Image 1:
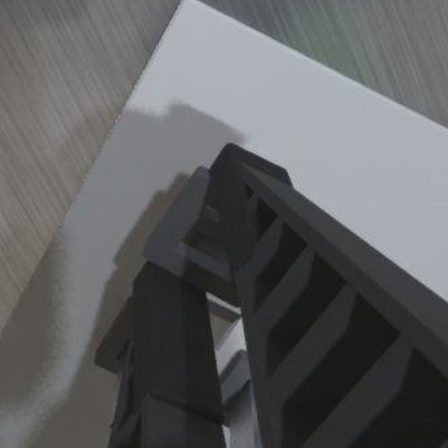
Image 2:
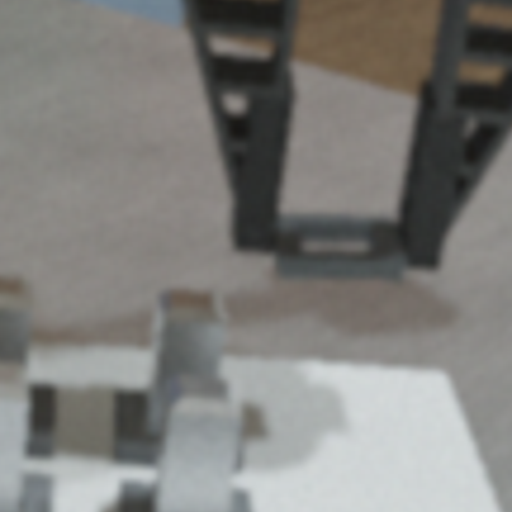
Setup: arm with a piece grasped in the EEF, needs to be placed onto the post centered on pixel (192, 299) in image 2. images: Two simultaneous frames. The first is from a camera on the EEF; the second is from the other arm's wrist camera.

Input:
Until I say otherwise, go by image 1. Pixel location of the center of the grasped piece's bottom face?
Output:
[220, 232]
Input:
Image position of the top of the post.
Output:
[207, 328]
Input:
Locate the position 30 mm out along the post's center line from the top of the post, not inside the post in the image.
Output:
[208, 434]
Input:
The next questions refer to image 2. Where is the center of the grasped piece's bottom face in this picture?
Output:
[335, 256]
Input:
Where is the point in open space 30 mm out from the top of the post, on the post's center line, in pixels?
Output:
[209, 152]
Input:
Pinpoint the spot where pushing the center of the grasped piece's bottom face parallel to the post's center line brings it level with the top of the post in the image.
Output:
[331, 284]
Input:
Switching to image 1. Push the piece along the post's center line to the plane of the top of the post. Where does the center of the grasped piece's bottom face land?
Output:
[219, 216]
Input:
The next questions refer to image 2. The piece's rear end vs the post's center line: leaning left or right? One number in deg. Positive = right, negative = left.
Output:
-5
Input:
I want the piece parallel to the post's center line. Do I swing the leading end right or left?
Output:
left
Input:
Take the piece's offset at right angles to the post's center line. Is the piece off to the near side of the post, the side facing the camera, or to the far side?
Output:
far
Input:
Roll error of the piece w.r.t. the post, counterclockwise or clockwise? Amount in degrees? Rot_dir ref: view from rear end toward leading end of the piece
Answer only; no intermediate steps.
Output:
clockwise, 2°
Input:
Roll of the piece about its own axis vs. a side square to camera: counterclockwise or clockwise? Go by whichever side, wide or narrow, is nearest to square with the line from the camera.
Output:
counterclockwise
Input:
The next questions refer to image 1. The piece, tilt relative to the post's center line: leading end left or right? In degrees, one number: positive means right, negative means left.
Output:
4
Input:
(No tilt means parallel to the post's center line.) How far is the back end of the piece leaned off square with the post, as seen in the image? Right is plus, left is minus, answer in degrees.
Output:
-4°
